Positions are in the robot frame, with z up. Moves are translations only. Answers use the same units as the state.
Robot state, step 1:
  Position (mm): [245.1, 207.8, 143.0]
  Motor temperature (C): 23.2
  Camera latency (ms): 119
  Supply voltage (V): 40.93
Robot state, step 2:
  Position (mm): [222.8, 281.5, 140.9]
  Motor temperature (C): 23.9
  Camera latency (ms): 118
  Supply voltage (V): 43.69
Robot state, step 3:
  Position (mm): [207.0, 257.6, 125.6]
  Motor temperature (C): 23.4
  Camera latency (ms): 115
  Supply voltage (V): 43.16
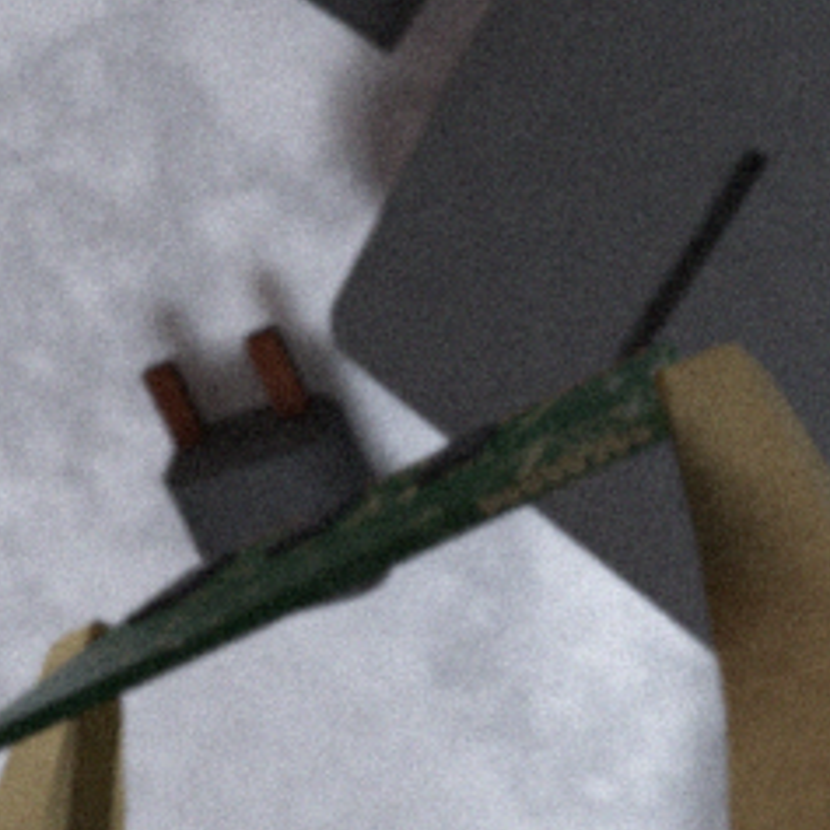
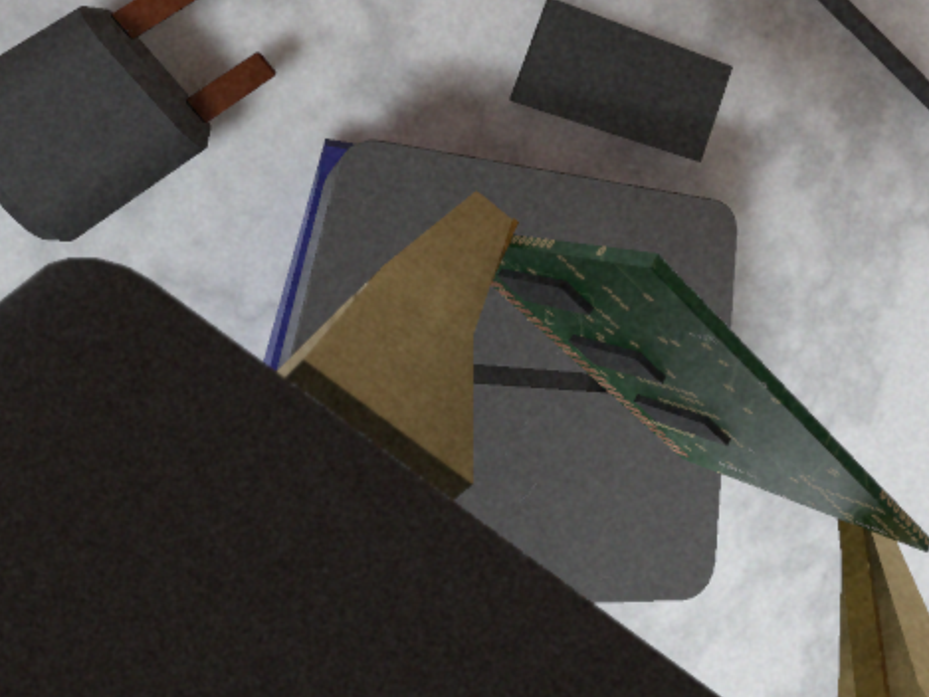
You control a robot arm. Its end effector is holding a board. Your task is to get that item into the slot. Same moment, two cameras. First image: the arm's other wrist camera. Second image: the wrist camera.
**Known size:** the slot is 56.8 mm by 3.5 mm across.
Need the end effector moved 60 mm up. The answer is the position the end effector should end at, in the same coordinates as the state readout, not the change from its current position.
[207.0, 257.6, 185.6]
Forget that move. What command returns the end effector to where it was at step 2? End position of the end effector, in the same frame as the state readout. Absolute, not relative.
[222.8, 281.5, 140.9]
